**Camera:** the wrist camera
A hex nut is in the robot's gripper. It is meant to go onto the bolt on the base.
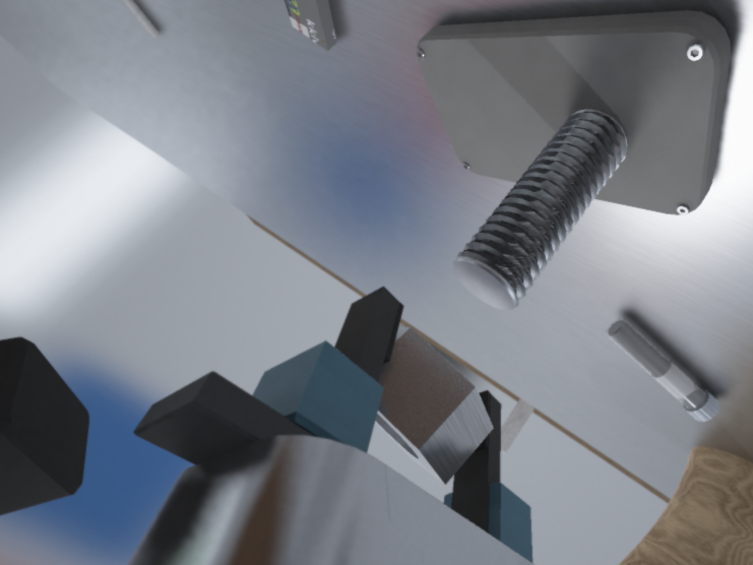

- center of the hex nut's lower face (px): [436, 374]
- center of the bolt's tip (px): [482, 286]
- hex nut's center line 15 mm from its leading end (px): [400, 412]
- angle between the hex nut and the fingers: 40°
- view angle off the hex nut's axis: 77°
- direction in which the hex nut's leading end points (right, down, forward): [0.66, -0.66, 0.35]
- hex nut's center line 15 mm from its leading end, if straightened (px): [404, 417]
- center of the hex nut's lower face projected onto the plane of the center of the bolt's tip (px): [492, 300]

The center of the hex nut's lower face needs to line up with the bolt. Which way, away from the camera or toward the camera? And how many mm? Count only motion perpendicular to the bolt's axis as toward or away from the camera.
4.5 mm toward

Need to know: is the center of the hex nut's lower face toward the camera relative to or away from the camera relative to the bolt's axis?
away

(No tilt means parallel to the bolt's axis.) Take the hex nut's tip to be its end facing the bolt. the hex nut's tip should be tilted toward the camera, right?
yes

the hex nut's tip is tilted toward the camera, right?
no

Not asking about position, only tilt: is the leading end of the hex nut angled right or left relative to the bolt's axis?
right
